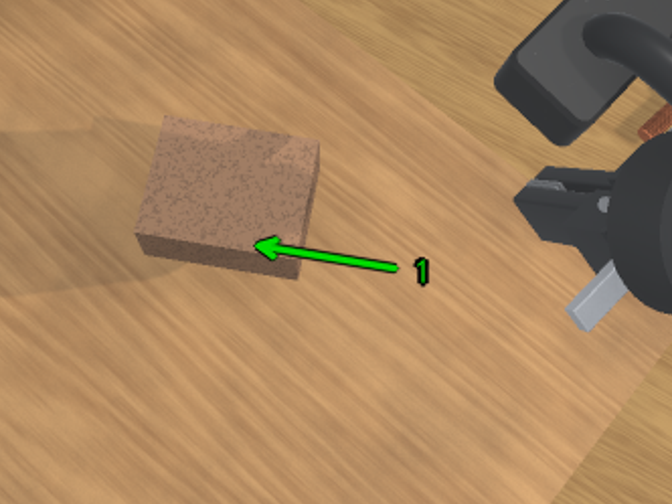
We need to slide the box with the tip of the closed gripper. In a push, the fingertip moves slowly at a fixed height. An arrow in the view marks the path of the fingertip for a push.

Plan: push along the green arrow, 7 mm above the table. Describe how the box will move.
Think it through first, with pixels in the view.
The push goes from (394, 268) to (258, 245).
In the view, it goes mostly left.
The center of mass is at (231, 197). Projected to the push's height, it's at (233, 205).
The push's line passes below the center of mass.
Pushing left, below the center of mass, turns it clockwise.
Answer: It slides, and turns clockwise by about 25° (seen from above).
